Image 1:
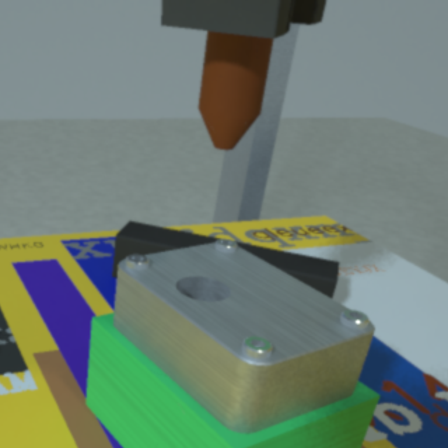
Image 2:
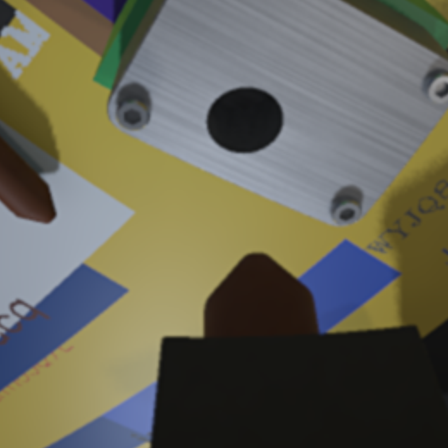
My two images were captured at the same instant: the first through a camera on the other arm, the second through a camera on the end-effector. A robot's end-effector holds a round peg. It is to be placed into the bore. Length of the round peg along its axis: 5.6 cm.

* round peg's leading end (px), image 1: (223, 147)
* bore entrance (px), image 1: (203, 288)
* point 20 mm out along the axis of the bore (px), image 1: (215, 219)
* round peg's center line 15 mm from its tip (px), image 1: (233, 81)
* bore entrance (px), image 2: (245, 121)
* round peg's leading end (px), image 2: (256, 263)
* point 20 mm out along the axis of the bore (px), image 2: (251, 180)
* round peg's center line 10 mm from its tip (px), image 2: (259, 316)
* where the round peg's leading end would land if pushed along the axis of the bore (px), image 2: (242, 128)
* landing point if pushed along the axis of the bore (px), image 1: (199, 290)
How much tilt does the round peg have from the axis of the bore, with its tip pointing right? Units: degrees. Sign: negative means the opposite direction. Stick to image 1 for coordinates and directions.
1.2
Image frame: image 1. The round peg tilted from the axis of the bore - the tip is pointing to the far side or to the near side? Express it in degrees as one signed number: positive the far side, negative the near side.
2.8
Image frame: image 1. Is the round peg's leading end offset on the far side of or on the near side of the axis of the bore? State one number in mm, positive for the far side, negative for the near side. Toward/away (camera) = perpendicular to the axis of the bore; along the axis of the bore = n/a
-1.4
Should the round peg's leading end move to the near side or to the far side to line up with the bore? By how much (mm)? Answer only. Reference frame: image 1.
far side, 1.4 mm
